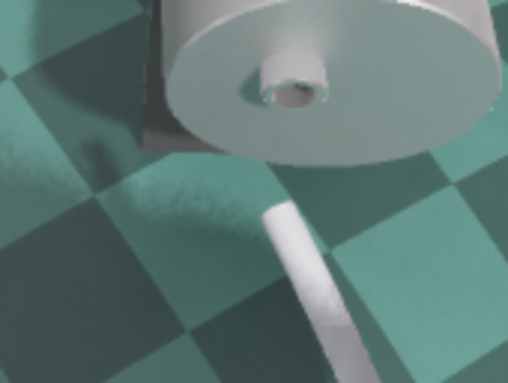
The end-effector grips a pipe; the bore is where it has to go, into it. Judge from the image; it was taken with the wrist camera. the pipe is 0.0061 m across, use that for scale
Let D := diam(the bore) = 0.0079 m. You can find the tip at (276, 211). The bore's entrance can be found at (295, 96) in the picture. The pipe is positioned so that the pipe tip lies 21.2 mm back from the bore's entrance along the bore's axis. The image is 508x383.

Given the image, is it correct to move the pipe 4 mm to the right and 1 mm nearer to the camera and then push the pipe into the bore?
No. Swing the pipe's tail end 23° to the left and 6° nearer to the camera, pivoting on its tip. Then make that move, and guide it straight in.
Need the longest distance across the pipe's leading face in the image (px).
37 px
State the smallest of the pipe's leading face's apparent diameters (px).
11 px
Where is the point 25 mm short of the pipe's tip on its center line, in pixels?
(344, 350)
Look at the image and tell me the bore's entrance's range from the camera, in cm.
15.2 cm
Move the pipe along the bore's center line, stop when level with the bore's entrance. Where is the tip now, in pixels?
(269, 100)
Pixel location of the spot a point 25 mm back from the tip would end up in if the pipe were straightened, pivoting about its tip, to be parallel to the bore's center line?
(283, 360)
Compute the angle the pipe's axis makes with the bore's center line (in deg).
24°
